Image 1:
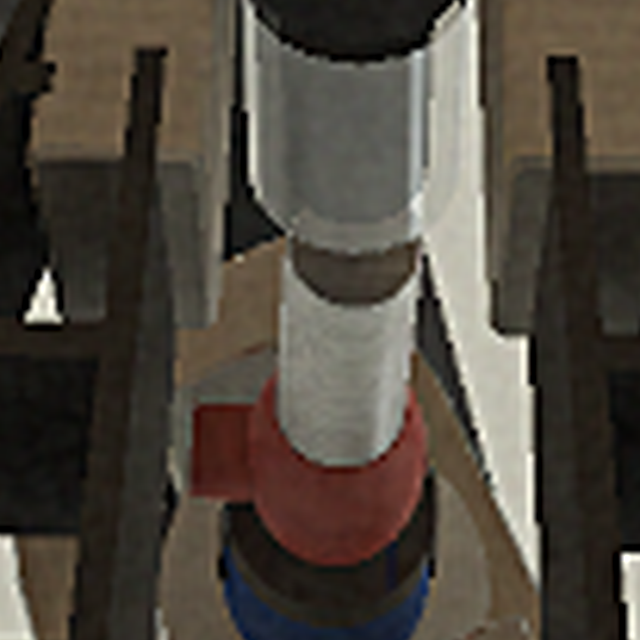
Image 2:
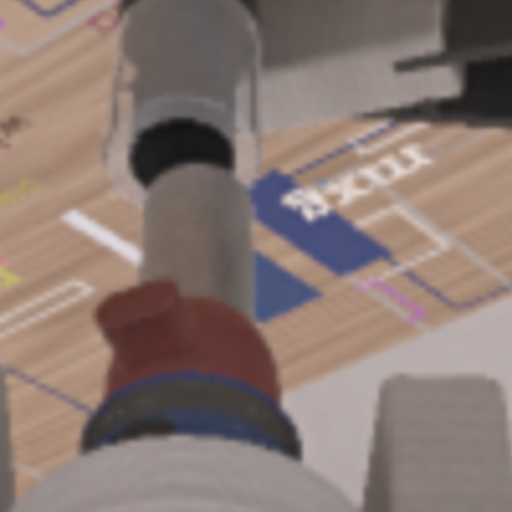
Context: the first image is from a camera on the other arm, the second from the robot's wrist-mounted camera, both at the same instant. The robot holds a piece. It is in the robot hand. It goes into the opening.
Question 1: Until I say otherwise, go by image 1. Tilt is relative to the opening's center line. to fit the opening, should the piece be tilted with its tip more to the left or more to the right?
left
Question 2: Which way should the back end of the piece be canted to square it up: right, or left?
It should be canted right.
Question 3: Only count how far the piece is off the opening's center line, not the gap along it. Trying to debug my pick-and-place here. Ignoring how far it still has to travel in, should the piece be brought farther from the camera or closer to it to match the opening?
Farther
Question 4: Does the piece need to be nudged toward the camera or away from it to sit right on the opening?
Away from it
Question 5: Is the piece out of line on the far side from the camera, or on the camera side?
On the camera side, 2 mm.
